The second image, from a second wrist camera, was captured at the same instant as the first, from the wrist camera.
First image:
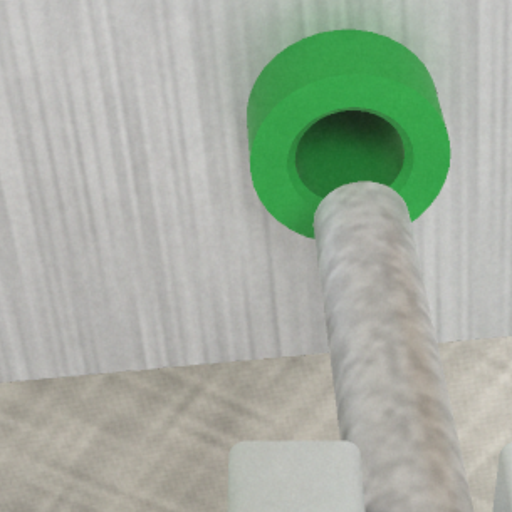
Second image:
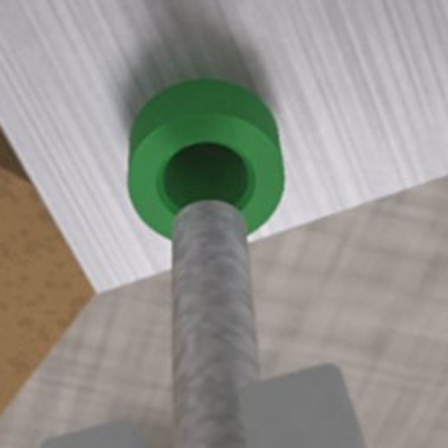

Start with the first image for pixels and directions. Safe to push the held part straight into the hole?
Yes. It's lined up and straight, so slide it straight in.
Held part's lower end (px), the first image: (361, 221)
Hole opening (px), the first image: (350, 162)
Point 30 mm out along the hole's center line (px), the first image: (391, 400)
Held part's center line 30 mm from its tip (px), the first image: (408, 495)
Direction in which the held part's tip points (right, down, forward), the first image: [-0.05, -0.58, 0.81]
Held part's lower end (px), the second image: (208, 231)
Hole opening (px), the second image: (205, 182)
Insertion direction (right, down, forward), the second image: [0.05, -0.57, 0.82]
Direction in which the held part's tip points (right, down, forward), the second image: [0.05, -0.57, 0.82]
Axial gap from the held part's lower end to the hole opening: 9.1 mm
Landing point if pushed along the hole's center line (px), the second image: (206, 184)
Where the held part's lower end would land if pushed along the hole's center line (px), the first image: (350, 159)
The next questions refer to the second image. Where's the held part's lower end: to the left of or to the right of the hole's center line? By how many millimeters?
0.0 mm
